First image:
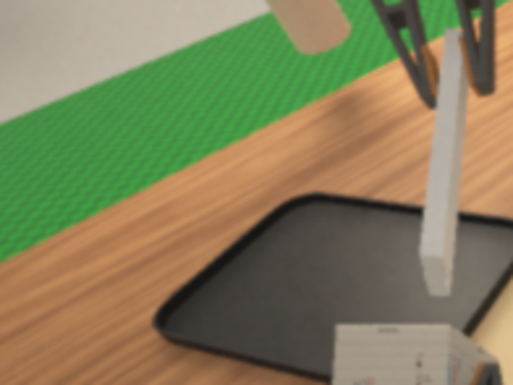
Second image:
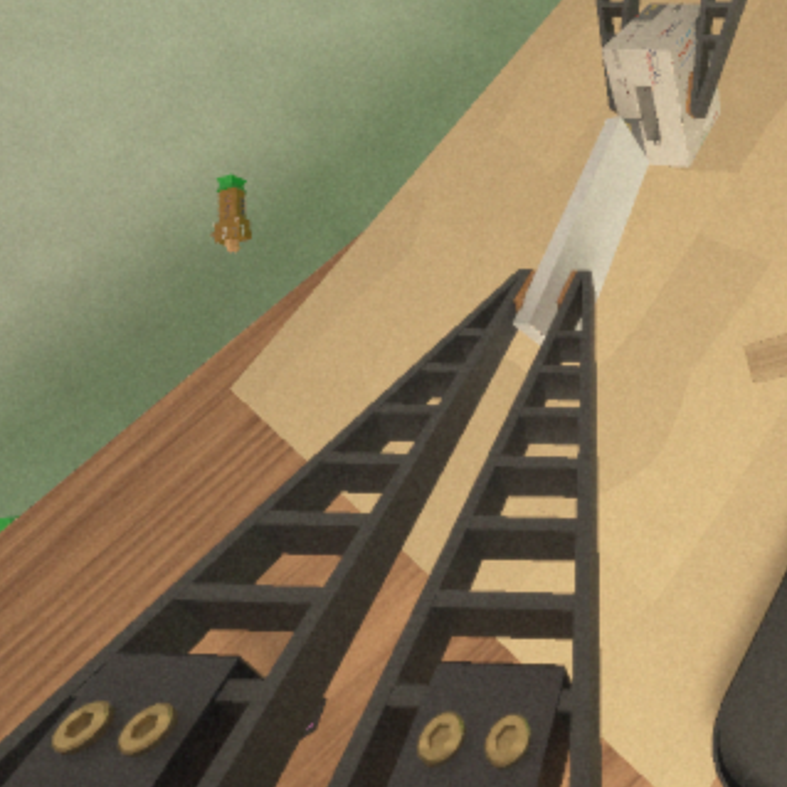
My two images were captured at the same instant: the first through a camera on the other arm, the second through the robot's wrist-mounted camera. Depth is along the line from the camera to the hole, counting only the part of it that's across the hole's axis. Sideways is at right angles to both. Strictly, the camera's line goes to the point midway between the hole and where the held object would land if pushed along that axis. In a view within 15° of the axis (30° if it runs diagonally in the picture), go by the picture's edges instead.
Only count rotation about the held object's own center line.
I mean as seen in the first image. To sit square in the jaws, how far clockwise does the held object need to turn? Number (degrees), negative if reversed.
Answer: -19
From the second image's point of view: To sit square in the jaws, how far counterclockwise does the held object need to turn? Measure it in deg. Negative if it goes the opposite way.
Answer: -19
